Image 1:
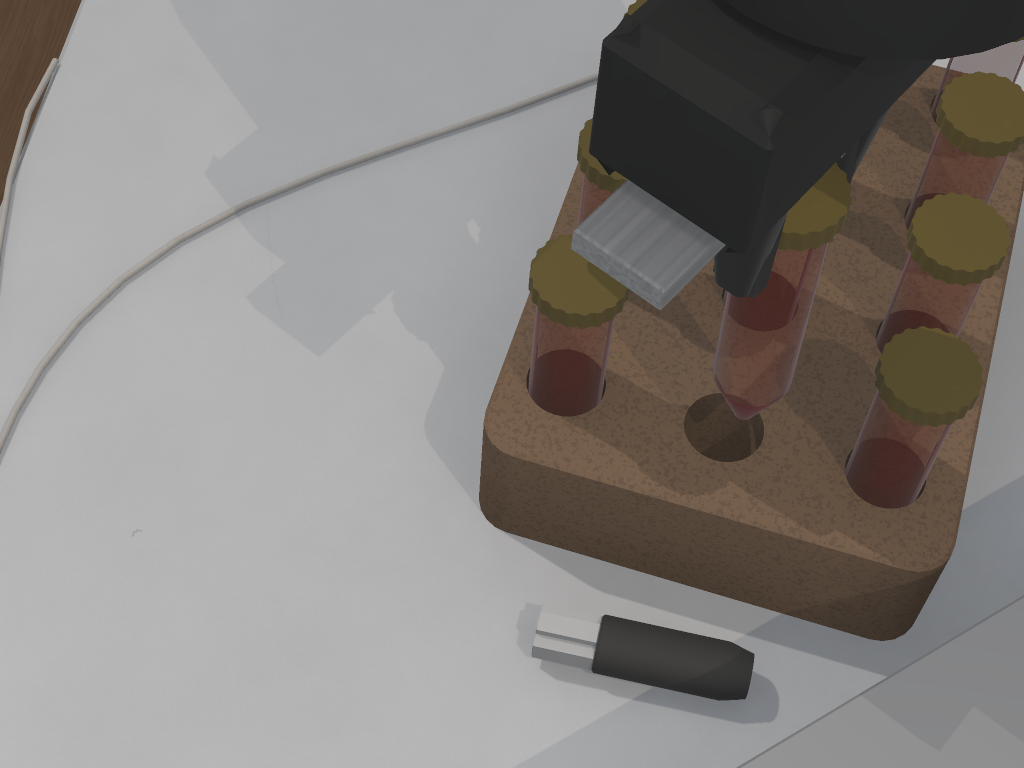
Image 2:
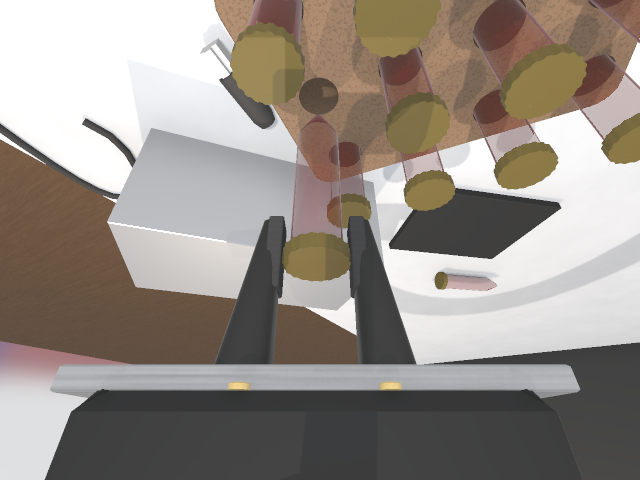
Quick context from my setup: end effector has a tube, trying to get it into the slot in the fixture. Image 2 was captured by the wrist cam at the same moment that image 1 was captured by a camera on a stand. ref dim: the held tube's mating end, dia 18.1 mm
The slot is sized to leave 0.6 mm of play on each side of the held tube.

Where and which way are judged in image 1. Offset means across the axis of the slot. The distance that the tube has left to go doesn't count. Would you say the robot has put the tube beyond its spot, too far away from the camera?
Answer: No
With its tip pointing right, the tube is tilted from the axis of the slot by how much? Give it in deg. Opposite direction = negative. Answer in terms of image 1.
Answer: 2
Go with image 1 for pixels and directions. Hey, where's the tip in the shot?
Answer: [743, 411]
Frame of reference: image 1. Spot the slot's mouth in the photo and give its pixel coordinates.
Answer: [724, 427]
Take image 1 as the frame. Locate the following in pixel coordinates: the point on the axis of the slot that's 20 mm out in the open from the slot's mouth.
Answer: [736, 382]
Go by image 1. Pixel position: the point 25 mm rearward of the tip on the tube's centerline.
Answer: [757, 351]
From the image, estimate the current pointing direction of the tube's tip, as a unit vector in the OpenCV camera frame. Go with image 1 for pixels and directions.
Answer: [-0.02, 0.55, 0.83]
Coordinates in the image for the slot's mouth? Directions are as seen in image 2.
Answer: [318, 97]
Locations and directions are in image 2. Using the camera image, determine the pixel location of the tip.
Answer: [318, 118]
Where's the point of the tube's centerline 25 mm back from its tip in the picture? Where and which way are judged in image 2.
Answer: [317, 152]
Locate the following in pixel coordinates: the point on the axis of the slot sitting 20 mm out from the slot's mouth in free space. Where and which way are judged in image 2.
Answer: [318, 122]
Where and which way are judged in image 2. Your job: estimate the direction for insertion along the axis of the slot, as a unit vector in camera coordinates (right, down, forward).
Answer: [0.00, -0.84, 0.54]
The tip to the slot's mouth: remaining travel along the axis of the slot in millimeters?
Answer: 11 mm
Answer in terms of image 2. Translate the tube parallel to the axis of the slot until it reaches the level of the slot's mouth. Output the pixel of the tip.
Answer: [318, 104]
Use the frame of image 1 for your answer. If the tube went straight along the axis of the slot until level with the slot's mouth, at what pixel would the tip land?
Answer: [736, 436]
